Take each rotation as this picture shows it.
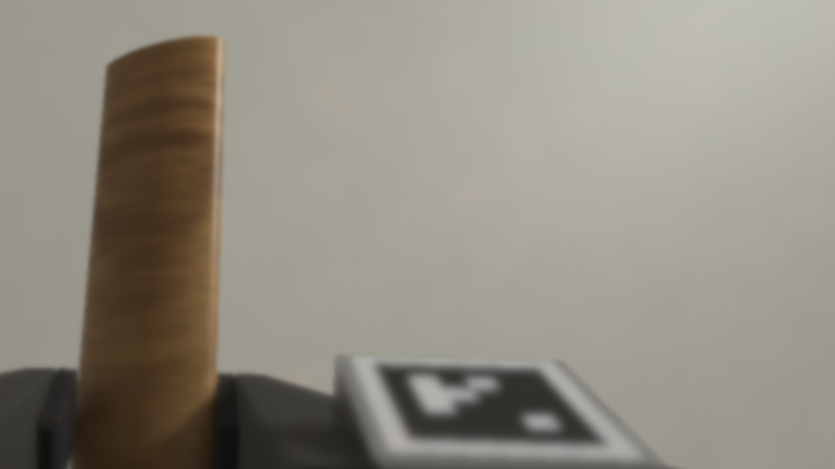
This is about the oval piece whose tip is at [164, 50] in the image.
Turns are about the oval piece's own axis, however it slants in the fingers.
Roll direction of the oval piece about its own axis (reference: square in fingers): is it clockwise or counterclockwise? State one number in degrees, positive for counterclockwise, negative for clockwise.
27
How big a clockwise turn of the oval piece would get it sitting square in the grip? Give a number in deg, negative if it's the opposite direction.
27
